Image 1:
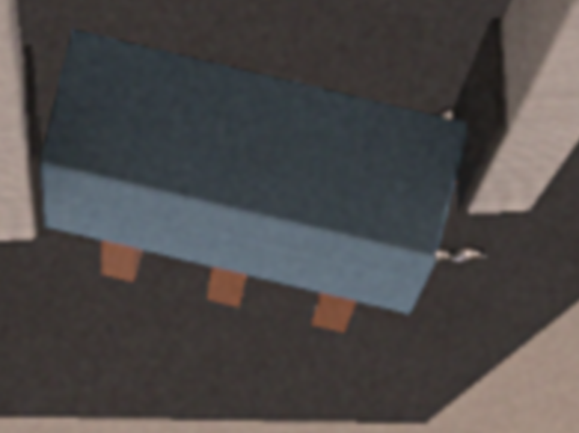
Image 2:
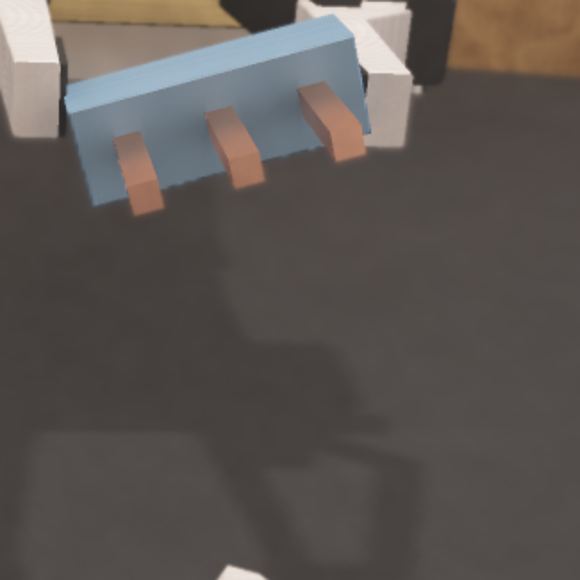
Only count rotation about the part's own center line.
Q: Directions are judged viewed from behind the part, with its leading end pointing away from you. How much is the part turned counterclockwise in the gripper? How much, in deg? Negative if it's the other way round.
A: -17

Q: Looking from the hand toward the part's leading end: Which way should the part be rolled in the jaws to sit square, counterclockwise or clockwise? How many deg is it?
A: 17 degrees counterclockwise

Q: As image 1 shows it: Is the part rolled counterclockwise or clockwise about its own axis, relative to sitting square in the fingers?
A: Clockwise

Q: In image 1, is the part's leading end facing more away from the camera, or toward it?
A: Away
